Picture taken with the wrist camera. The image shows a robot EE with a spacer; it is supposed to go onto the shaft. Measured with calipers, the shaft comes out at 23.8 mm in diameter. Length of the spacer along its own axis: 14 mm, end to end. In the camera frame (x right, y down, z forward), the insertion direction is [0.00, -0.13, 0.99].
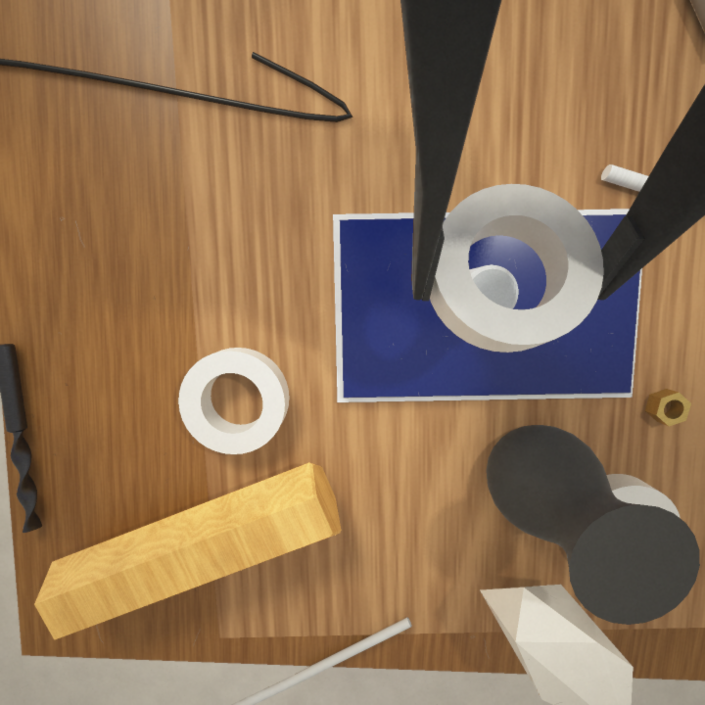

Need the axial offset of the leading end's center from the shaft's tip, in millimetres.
27.6 mm
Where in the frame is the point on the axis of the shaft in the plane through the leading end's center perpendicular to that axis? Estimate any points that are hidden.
[519, 292]
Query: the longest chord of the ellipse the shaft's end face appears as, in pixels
50 px
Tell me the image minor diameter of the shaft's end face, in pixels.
47 px
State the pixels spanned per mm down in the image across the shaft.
2.4
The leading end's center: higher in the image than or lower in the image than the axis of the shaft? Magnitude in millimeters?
higher, 5.7 mm
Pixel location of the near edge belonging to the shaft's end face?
[467, 295]
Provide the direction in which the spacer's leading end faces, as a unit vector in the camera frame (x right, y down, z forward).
[0.01, 0.16, 0.99]
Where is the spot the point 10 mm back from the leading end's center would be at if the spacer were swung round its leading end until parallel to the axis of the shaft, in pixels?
[513, 275]
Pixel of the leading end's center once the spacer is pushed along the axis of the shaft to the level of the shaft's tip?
[476, 281]
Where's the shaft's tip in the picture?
[491, 293]
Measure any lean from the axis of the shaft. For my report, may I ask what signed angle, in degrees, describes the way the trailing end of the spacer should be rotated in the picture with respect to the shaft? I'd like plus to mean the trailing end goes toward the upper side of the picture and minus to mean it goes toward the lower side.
-17°
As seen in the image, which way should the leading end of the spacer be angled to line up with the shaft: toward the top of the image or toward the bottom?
top
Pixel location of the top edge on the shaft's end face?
[490, 269]
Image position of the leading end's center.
[501, 277]
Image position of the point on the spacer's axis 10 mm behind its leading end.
[512, 266]
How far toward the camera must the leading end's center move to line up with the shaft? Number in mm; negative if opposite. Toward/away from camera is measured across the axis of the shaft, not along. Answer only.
-6.0
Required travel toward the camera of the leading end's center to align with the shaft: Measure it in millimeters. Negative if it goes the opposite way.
-6.0
